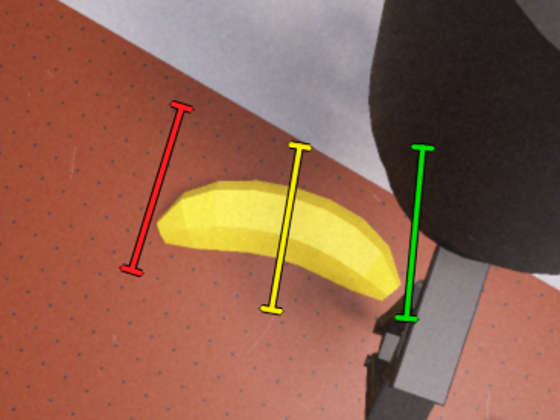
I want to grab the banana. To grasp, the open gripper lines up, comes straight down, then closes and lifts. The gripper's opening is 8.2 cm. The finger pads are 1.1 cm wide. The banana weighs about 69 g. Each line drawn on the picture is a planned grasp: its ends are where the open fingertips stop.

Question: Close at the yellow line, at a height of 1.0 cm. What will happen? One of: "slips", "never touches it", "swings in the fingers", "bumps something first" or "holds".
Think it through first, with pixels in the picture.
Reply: Open fingertips: (271, 310) and (299, 146)
Way in: clear.
The fingers overlap it by 2.1 cm from their tips.
Width at the pads: 3.5 cm
Once gripped, the pads press on it about 5° from head-on.
Weight: about 69 g
Center of mass: (282, 230), 0.4 cm horizontally from the middle of where it's gripped
The pads can hold that.
Answer: holds
